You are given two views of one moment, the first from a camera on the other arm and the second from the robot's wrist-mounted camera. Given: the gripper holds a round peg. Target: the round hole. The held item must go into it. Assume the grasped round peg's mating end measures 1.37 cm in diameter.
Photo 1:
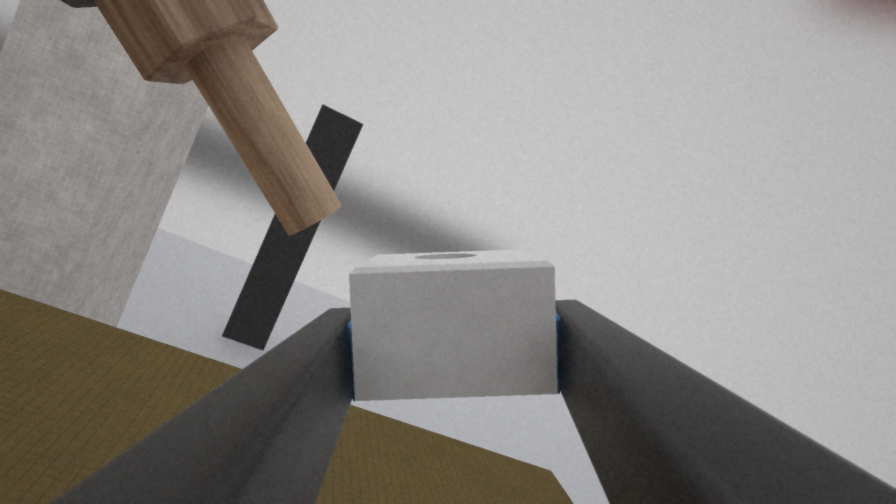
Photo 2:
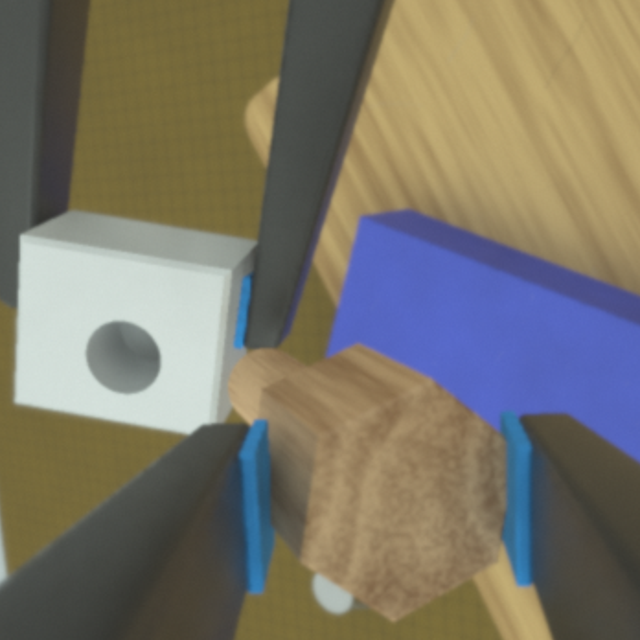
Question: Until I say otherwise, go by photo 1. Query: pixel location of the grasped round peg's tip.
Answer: (315, 220)
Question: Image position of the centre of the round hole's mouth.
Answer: (445, 256)
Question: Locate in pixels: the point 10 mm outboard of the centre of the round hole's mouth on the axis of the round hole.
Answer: (443, 213)
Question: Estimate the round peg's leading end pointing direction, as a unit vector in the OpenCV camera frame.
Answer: [0.46, 0.85, 0.25]
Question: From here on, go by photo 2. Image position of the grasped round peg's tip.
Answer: (265, 385)
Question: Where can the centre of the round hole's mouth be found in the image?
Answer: (123, 357)
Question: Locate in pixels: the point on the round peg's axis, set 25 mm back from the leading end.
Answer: (308, 419)
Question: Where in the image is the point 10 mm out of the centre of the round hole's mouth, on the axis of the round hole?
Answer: (105, 375)
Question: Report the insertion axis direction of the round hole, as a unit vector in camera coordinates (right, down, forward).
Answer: [0.11, -0.31, 0.94]
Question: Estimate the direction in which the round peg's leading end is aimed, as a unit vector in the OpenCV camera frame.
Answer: [-0.35, -0.18, 0.92]
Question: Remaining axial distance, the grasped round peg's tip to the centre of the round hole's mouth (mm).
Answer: 9.6 mm
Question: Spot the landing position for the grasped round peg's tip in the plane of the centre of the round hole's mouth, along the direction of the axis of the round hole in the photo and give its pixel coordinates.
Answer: (274, 367)
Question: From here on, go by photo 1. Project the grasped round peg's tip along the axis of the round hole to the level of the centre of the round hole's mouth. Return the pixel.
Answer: (317, 262)
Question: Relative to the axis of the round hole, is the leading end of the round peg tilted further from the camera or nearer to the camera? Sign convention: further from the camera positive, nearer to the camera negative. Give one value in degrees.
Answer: 8.1
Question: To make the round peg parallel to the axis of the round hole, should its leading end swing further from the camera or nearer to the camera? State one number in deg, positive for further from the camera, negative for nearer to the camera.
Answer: -8.1
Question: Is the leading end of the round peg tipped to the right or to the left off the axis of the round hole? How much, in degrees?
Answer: 26.4° right
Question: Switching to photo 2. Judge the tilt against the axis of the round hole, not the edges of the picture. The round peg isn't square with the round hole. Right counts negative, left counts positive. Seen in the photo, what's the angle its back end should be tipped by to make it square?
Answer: 26.6°
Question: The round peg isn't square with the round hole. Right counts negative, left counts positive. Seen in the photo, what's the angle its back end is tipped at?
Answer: -26.6°
